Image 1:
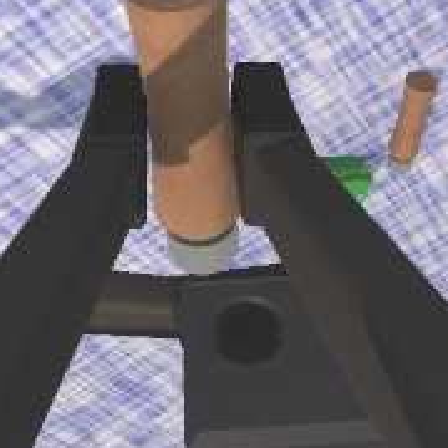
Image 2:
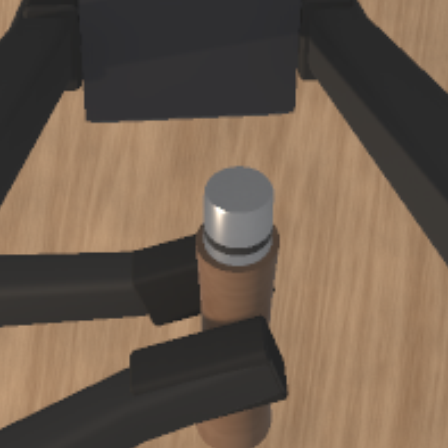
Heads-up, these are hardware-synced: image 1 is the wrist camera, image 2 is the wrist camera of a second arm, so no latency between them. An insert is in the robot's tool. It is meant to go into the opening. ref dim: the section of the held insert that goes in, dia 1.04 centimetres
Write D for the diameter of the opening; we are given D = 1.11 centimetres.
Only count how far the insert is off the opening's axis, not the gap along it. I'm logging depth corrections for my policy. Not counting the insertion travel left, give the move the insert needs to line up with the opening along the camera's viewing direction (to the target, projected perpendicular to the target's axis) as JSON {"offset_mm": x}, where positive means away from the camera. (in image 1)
{"offset_mm": -3.7}

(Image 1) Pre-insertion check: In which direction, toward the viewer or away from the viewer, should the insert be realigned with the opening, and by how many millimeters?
Toward the viewer, 3.7 mm

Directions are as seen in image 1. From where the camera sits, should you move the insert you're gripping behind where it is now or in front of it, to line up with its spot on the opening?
In front

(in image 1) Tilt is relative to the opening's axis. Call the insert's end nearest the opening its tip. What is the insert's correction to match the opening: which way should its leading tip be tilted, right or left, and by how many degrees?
Left, 2 degrees

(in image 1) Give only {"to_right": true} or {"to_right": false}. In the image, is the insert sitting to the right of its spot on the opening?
{"to_right": false}

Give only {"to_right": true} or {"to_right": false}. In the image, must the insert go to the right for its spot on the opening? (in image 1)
{"to_right": true}

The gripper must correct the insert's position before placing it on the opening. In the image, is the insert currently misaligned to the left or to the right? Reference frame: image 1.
To the left
